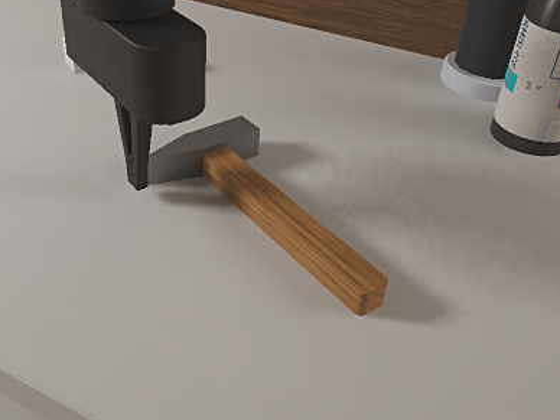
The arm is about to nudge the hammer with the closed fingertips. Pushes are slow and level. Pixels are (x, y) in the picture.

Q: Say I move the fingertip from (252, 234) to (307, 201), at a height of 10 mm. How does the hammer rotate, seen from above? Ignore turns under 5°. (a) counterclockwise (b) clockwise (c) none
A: a
